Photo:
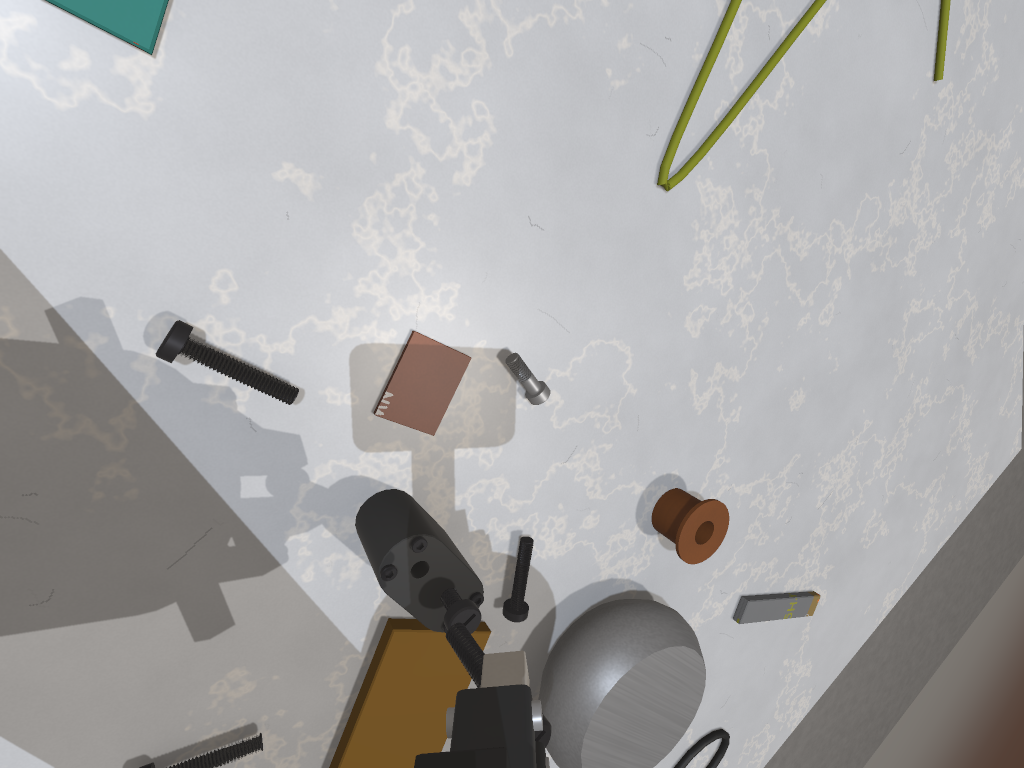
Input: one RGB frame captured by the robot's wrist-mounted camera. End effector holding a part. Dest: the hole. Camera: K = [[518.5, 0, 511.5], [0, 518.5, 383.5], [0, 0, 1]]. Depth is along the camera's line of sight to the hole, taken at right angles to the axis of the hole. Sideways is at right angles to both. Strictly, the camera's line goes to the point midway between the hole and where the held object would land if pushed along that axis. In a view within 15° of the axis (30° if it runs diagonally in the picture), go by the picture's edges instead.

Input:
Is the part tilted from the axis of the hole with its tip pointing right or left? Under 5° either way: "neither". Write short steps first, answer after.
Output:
Tip at (455, 631)
10 mm back along its center line: (472, 657)
If it were straight, that would be at (469, 657)
The difference has a component of 2.5 px right
At about 4.14 px/mm, that's 2.5 / 4.14 = 0.6 mm
Its rear end leans asin(0.6 / 10) = 3° that way, so its tip points left
=> neither
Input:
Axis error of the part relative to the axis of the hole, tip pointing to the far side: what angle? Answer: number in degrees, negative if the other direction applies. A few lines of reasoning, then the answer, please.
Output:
If it were straight, the part would be seen about 46° from end-on
It's seen about 50° from end-on
Its rear end leans 50 - 46 = 4° to the far side, so its tip points to the near side
=> -4
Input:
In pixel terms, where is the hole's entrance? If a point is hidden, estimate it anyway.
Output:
(420, 569)
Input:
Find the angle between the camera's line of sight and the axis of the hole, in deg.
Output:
40
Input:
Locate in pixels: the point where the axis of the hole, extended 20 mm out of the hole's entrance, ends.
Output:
(442, 609)
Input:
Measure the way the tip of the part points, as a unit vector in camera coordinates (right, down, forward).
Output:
[-0.54, -0.29, 0.79]
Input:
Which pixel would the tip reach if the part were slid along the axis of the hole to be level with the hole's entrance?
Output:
(420, 569)
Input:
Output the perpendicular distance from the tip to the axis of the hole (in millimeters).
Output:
0.0
